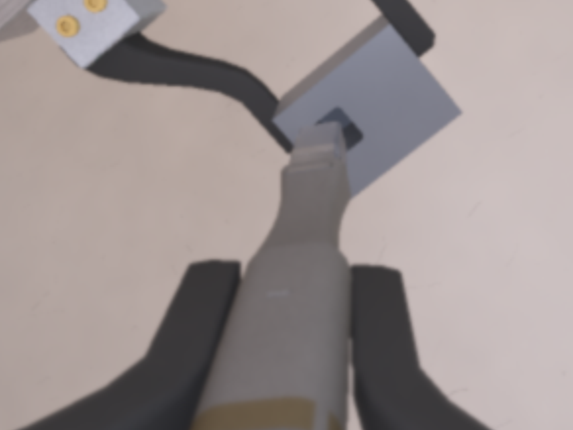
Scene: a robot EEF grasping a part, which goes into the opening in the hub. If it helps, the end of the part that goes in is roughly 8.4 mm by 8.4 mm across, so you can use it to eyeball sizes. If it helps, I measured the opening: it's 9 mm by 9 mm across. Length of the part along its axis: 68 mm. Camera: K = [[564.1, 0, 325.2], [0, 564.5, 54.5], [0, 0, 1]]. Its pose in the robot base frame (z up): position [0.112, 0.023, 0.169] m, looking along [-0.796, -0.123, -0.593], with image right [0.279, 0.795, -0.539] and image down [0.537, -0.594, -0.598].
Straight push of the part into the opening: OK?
Not yet. Tilt the part's rear end 2.5° right and 3.5° to the near side, pivoting on its leading end. Roll it 29.2° counterclockwise, as seen from its rear end. Shift the part 2.3 mm right and 0.6 mm to the far side. Then push it straight in.

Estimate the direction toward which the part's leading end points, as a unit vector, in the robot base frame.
[-0.88, 0.07, -0.47]

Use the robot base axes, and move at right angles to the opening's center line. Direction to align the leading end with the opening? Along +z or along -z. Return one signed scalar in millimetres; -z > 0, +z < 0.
1.7

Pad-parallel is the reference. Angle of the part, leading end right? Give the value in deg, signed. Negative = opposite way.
2.5

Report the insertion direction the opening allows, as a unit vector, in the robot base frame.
[-0.87, 0.00, -0.49]

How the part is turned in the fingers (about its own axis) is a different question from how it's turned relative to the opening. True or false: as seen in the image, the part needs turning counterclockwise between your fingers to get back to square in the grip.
False
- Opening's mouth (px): (335, 134)
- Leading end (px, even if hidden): (323, 143)
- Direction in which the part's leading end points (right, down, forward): [0.07, -0.23, 0.97]
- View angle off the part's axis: 22.6°
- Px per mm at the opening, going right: 4.8
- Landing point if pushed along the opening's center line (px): (324, 131)
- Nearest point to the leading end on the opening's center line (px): (335, 146)
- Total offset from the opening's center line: 2.4 mm
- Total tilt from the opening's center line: 4.3°
